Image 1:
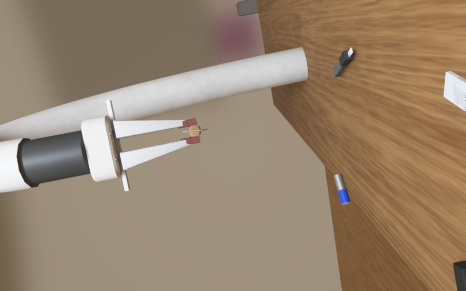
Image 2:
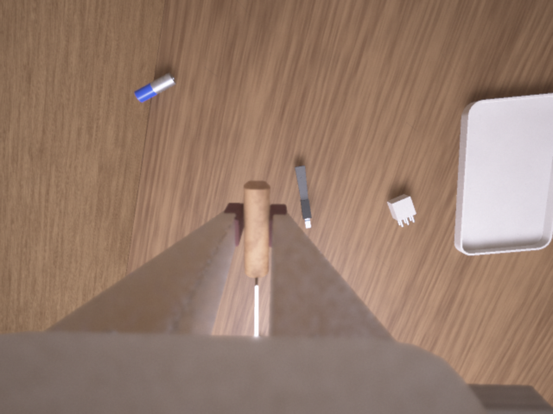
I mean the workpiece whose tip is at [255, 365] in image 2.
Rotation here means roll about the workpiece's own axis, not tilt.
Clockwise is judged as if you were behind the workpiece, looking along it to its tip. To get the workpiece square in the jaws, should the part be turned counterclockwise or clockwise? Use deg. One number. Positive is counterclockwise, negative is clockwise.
-5

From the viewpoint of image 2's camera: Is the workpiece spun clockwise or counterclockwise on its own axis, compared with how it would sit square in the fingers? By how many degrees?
Counterclockwise, 5 degrees

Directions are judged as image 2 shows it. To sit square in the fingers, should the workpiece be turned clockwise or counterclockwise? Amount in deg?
Clockwise, 5 degrees

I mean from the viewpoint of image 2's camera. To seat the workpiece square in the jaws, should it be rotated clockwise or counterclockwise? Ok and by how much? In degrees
Clockwise, 5 degrees
